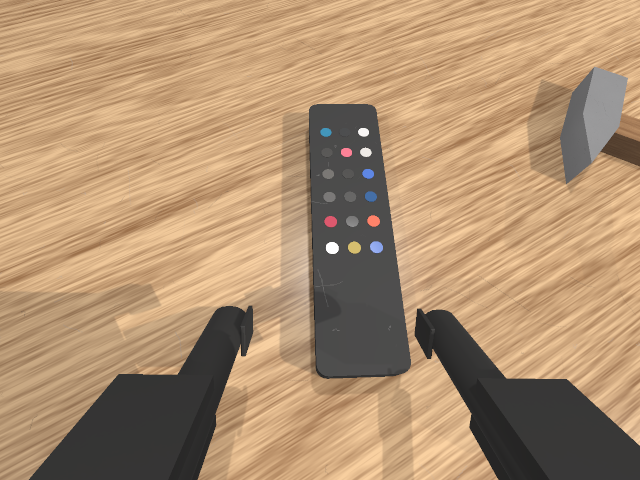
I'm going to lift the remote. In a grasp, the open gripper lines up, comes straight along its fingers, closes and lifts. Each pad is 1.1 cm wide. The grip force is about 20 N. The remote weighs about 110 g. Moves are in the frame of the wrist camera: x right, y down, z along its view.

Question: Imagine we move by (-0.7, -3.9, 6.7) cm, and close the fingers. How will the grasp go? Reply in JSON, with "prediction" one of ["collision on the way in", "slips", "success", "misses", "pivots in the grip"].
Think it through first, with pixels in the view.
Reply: Open fingertips: (263, 223) and (371, 226)
Their height above the table: 1.2 cm
Way in: a finger hits the remote at (376, 240).
Answer: {"prediction": "collision on the way in"}

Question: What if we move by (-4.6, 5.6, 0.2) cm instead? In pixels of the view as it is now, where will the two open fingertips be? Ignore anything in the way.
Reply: (133, 462) and (294, 463)

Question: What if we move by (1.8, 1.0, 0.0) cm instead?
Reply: (301, 346) and (463, 348)

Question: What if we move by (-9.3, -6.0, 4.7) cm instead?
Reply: (89, 181) and (211, 184)
